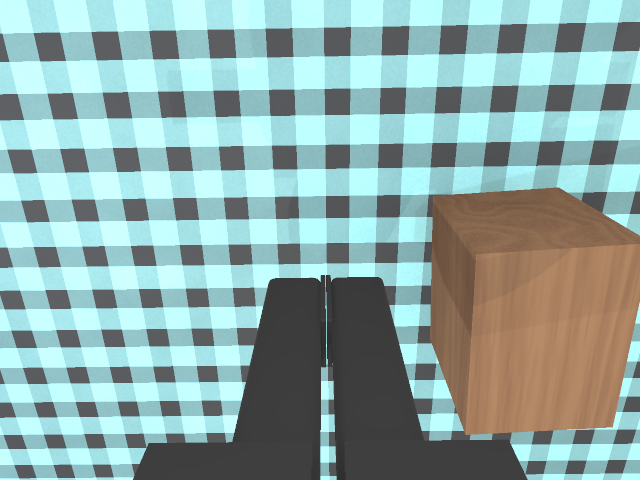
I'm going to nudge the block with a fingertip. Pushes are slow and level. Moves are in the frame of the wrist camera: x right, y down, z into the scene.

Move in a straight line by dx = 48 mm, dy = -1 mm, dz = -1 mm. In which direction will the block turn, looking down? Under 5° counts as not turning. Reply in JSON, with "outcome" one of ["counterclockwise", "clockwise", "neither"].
{"outcome": "clockwise"}
